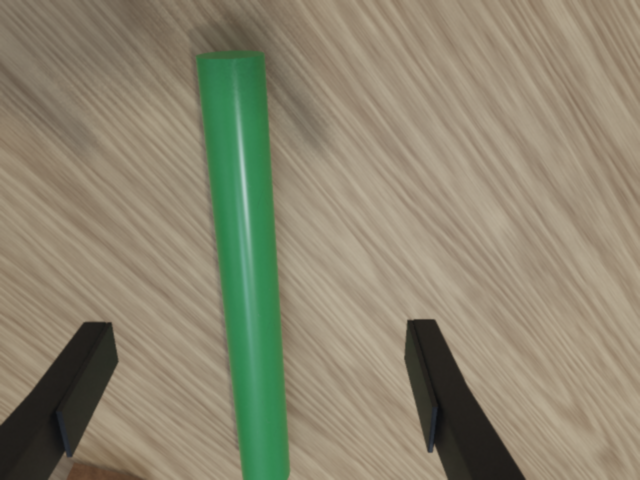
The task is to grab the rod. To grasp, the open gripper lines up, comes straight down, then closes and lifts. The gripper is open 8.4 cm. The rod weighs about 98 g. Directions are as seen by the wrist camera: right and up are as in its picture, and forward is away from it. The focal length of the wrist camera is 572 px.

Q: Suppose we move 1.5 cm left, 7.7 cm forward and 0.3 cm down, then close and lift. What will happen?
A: The fingers miss it, and close on air.

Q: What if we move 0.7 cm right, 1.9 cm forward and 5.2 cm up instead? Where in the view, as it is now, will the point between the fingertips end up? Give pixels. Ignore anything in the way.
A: [288, 169]

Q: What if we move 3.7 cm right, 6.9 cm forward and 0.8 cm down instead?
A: [368, 331]
